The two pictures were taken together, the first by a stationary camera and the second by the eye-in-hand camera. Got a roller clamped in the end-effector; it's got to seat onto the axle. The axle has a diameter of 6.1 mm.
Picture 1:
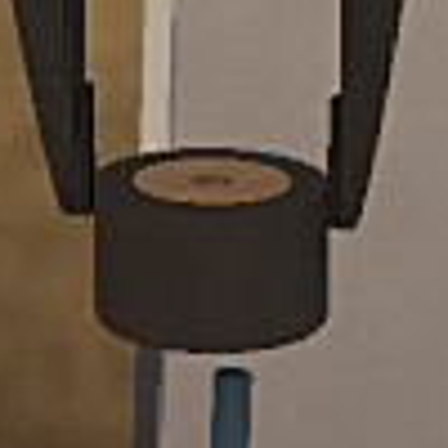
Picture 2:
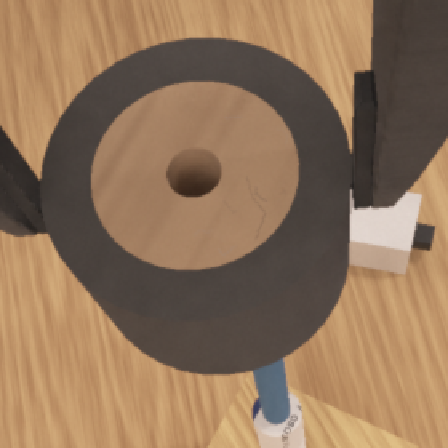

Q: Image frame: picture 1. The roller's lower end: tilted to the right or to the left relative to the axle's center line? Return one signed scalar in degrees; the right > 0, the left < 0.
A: 2.0

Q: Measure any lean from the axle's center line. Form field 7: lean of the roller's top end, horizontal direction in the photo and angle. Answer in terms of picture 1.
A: Left, 2.0°

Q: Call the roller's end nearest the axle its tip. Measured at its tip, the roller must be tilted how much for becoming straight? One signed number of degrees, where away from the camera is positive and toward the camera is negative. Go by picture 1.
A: -4.5°

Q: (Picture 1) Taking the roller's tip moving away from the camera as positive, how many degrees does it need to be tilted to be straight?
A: -4.5°

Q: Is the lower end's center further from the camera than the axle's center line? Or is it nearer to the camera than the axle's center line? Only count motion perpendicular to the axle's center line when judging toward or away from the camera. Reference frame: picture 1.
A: Further

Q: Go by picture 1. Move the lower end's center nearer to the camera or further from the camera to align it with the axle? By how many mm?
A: Nearer, 3.9 mm

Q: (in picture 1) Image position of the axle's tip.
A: [232, 371]

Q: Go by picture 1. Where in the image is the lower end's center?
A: [212, 317]

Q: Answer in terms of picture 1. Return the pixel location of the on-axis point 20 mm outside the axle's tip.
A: [237, 245]

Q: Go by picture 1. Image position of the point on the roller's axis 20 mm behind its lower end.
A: [212, 192]

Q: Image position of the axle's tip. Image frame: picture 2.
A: [255, 299]

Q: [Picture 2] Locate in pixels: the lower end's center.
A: [222, 255]

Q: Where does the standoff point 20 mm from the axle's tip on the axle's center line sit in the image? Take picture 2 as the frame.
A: [241, 226]

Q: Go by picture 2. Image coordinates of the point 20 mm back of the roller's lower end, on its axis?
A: [197, 181]

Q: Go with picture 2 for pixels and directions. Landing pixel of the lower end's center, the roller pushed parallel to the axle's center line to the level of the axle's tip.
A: [228, 280]

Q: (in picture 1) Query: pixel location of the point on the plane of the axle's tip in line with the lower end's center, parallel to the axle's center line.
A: [210, 364]
